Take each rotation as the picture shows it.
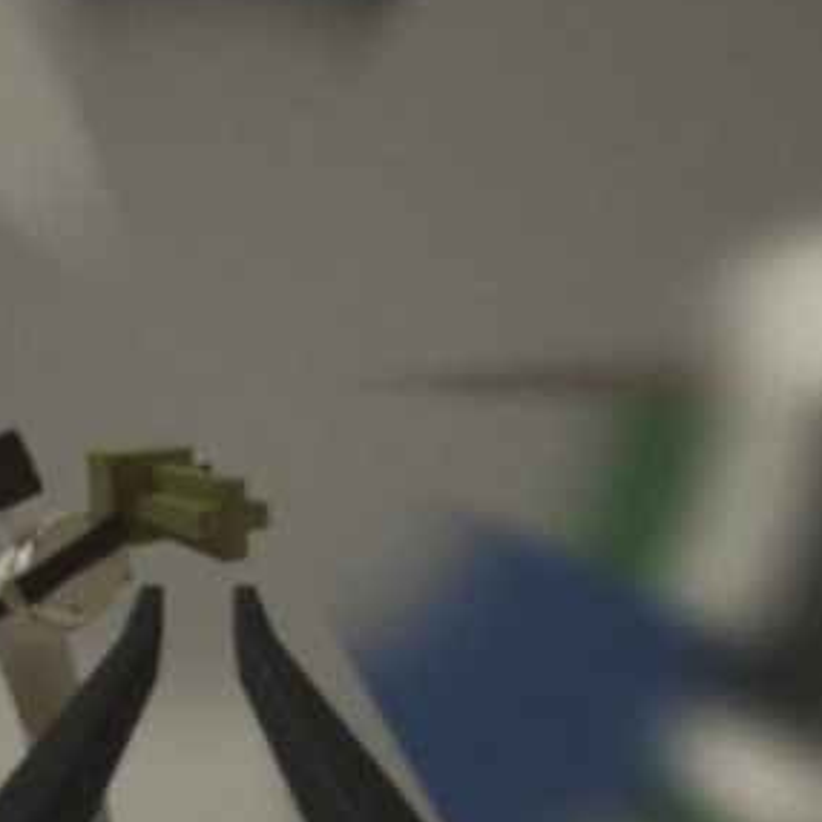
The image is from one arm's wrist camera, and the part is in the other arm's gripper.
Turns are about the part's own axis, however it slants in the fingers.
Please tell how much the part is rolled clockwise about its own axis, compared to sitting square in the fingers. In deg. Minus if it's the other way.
16
